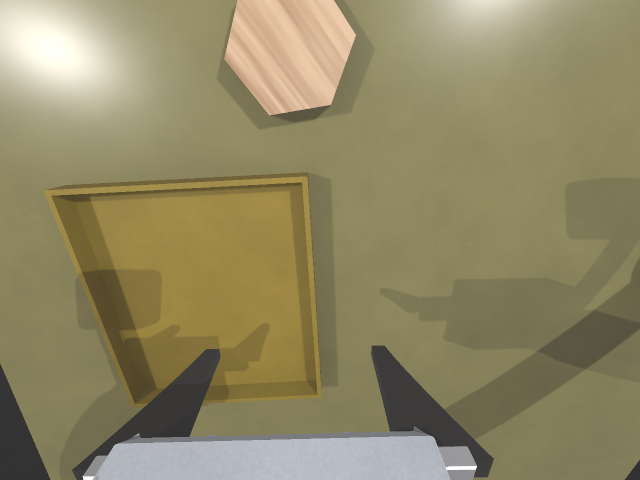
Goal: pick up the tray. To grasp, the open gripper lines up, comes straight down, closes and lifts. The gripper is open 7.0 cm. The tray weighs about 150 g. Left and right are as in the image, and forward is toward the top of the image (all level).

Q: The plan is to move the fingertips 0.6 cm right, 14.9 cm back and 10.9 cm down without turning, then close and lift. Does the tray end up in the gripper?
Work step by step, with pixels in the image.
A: Open fingertips: (278, 389) and (347, 387)
Their height above the table: 0.8 cm
Way in: a finger hits the tray at (272, 400).
Answer: No
